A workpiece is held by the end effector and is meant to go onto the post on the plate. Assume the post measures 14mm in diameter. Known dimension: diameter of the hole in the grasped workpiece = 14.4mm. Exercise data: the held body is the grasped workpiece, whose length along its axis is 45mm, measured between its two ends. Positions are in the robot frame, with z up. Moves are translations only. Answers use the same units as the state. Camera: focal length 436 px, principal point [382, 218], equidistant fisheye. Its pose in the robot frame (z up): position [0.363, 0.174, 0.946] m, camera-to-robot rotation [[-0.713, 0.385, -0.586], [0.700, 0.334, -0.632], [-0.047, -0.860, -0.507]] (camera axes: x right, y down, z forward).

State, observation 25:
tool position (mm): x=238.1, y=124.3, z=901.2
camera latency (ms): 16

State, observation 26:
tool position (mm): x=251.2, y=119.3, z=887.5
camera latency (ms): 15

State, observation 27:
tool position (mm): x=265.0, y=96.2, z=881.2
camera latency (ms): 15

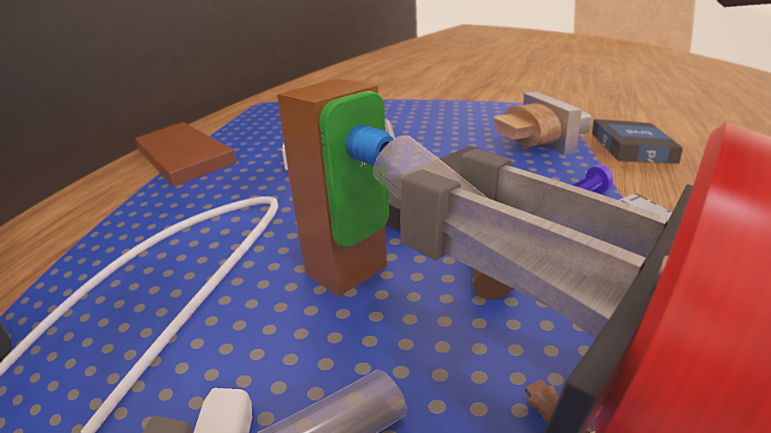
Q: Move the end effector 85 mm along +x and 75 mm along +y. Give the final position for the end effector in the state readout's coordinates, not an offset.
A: x=350.0, y=171.2, z=881.2

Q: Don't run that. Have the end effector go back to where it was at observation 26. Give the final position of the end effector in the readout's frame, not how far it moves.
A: x=251.2, y=119.3, z=887.5
